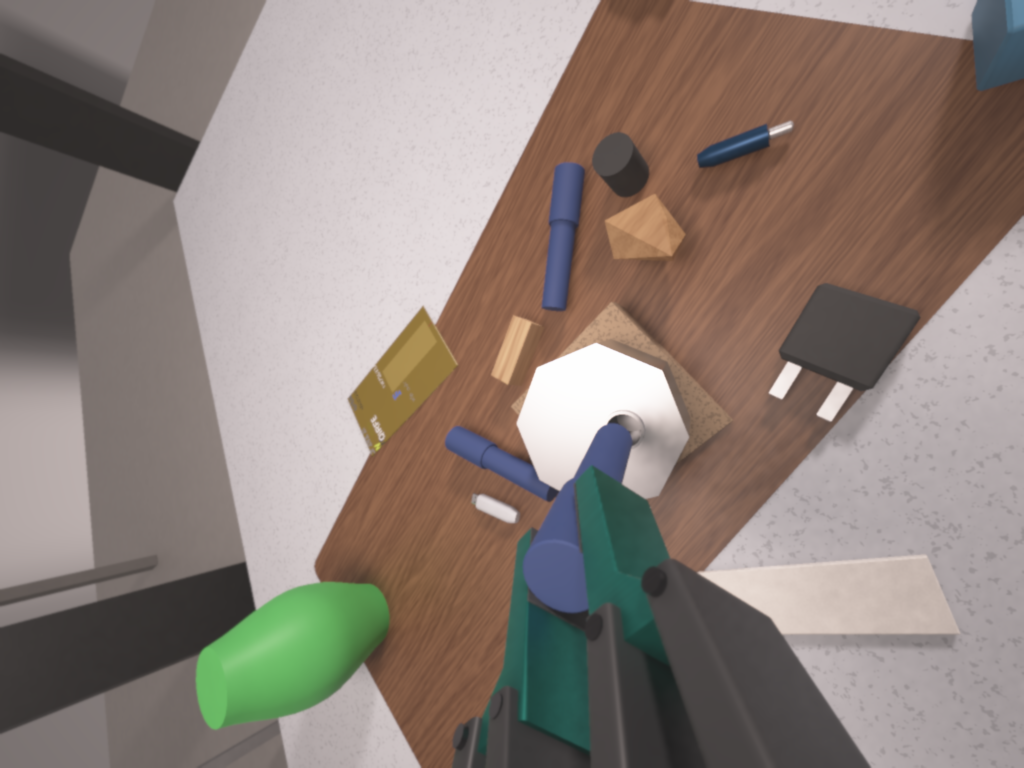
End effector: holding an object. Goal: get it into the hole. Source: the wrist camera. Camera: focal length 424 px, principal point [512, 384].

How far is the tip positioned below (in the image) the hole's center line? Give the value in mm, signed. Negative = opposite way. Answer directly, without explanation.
-0.8
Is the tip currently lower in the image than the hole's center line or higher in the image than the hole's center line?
Higher
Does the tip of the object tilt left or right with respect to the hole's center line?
Left
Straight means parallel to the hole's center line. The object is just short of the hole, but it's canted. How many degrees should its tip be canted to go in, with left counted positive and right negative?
-2.8°
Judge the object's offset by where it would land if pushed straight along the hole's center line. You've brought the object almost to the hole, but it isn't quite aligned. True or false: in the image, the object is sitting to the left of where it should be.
True
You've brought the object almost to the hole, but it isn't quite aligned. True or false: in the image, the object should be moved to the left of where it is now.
False
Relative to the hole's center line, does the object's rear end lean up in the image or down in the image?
Down
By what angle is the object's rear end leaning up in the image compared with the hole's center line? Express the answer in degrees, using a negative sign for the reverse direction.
-4.5
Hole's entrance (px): [623, 431]
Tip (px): [613, 441]
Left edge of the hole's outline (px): [605, 429]
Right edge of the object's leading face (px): [632, 443]
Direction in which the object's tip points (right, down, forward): [0.35, -0.24, 0.90]
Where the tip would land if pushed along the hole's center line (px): [620, 429]
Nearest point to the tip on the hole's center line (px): [615, 443]
